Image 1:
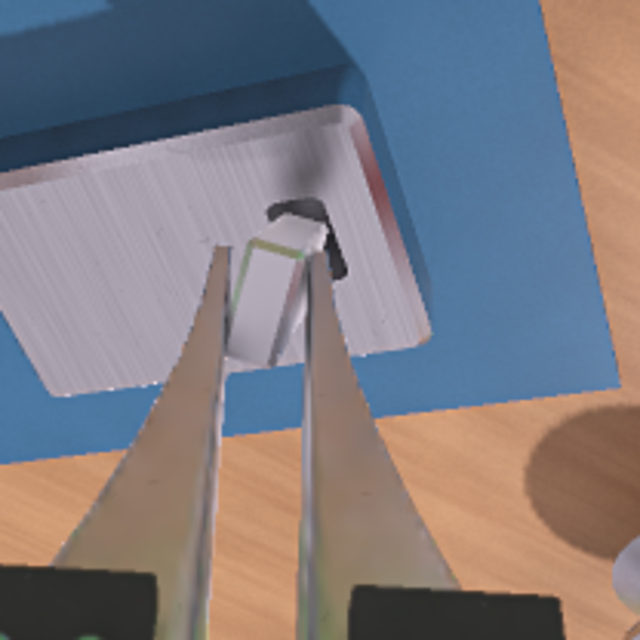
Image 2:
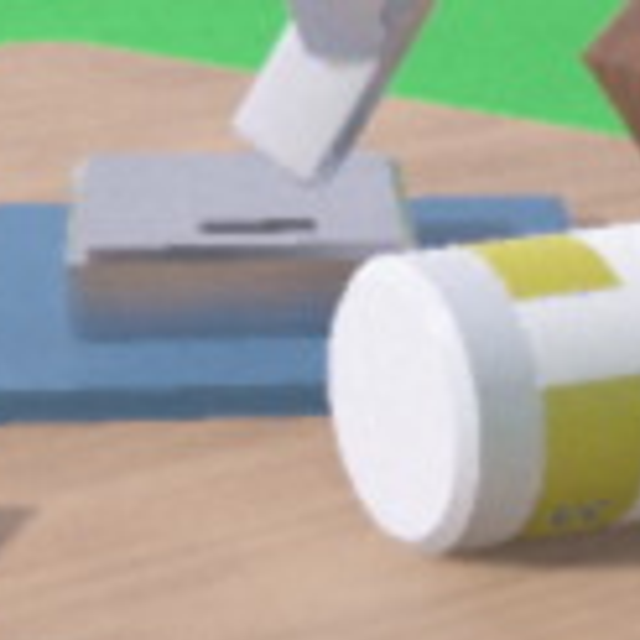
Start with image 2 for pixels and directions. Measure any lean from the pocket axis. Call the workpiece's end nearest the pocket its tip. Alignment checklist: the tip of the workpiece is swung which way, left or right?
left

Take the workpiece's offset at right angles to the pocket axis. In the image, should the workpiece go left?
Yes

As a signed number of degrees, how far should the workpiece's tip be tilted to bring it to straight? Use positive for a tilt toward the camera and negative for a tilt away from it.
+10°

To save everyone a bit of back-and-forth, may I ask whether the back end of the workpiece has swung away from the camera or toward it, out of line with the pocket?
Toward

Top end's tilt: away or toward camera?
toward
